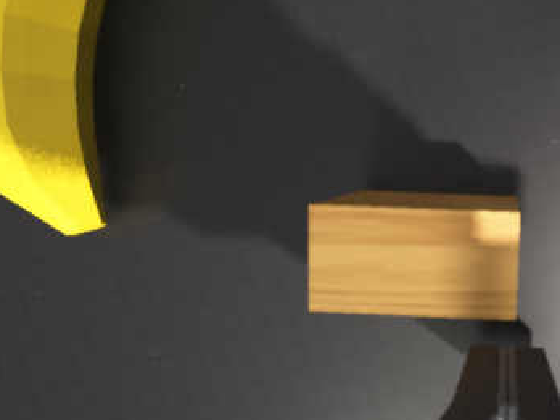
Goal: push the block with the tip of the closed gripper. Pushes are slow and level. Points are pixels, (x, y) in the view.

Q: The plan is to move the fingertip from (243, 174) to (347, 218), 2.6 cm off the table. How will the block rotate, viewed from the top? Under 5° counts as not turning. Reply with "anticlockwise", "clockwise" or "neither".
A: neither
